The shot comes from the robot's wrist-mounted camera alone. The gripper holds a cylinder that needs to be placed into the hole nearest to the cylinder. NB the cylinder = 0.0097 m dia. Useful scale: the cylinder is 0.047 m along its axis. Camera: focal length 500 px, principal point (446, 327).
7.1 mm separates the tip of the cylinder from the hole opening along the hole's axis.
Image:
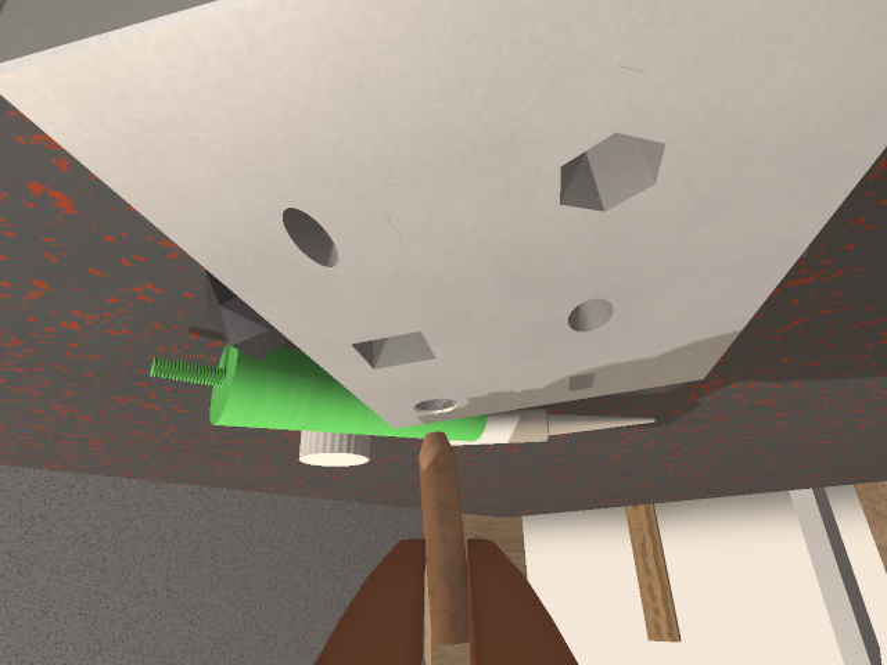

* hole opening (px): (436, 406)
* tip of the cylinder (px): (435, 434)
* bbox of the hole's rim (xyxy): [415, 399, 457, 412]
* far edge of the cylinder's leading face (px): (435, 436)
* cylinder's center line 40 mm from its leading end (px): (450, 605)
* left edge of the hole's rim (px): (415, 408)
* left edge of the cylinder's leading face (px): (425, 435)
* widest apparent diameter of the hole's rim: 42 px
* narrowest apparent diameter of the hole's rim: 13 px
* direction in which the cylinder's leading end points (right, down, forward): [-0.10, -0.90, 0.43]
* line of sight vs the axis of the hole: 72 degrees
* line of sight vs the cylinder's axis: 76 degrees
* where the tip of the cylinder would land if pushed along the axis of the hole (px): (432, 408)

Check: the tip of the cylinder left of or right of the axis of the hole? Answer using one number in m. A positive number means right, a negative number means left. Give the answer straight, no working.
-0.001

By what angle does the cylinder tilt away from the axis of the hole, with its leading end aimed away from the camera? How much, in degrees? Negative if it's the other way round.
-1

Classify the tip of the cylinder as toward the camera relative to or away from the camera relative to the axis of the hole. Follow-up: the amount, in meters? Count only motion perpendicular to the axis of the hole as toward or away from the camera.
away, 0.002 m
